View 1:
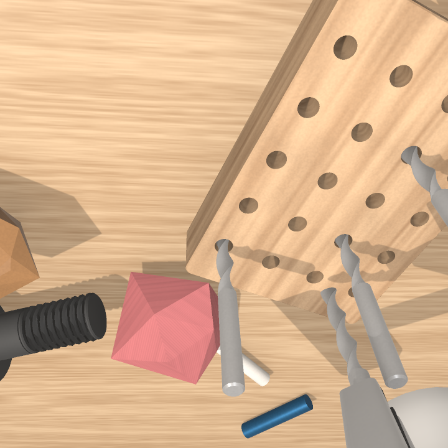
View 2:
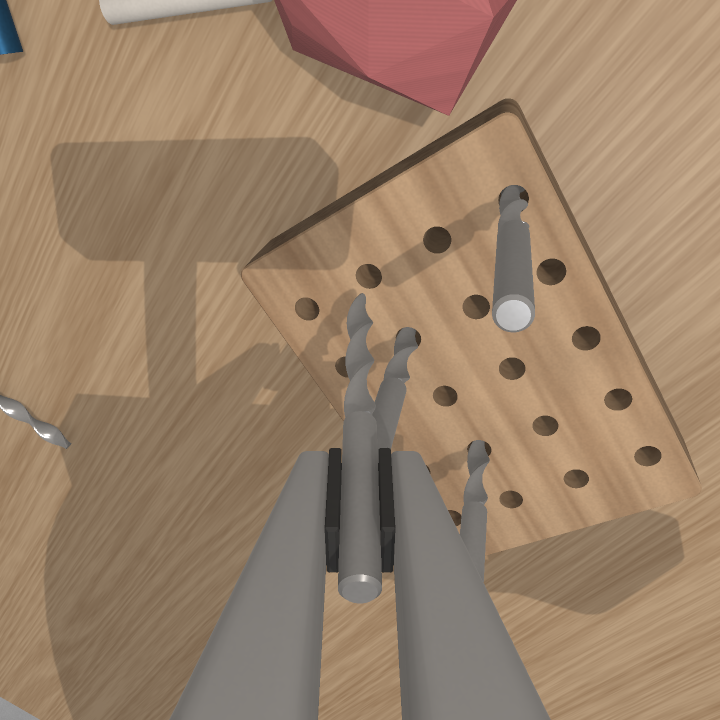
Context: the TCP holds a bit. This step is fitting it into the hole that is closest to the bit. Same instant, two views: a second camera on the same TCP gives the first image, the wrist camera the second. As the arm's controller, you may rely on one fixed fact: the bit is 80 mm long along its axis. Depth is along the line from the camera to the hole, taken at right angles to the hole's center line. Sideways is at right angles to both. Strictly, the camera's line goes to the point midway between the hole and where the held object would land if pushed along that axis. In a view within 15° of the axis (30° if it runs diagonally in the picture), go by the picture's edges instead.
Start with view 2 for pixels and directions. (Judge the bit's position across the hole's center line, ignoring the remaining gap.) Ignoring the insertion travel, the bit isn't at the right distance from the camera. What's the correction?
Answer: Bring it closer to the camera.
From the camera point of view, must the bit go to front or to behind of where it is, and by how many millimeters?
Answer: To front, 3 mm
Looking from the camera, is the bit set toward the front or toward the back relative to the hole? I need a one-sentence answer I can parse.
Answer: It is set toward the back.
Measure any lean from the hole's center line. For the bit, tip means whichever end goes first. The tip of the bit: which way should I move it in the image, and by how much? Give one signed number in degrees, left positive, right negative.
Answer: -12°
